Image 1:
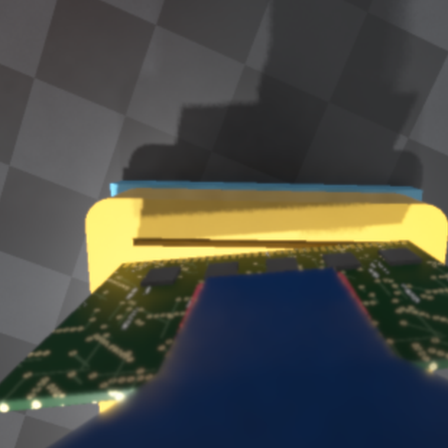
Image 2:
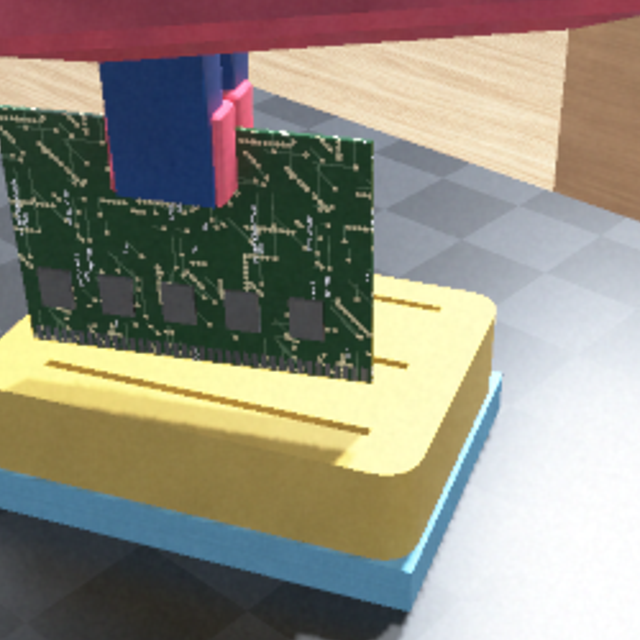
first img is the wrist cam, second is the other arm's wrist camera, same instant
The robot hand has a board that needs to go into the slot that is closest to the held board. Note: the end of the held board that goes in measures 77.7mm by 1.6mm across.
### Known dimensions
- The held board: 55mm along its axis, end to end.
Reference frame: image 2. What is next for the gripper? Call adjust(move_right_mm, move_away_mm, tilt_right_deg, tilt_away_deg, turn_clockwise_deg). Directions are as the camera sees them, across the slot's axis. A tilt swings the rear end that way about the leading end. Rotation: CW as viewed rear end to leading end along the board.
adjust(0.0, 0.0, 1, -1, 5)

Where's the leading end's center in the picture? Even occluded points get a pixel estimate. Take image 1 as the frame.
(267, 253)

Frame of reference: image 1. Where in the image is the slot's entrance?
(266, 243)

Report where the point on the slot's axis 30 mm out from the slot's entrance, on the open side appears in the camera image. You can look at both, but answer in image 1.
(269, 280)

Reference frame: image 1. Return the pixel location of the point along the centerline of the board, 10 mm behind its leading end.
(269, 265)

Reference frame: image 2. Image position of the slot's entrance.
(202, 396)

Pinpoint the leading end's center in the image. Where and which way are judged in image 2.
(199, 359)

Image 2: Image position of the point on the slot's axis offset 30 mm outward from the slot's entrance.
(193, 278)

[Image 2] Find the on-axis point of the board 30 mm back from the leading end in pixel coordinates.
(188, 237)

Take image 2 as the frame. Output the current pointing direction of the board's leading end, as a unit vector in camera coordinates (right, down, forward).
[0.00, 0.85, 0.53]

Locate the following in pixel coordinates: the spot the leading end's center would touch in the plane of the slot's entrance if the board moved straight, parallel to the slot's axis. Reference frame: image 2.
(202, 396)

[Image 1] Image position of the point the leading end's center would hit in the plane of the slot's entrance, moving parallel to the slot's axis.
(267, 243)
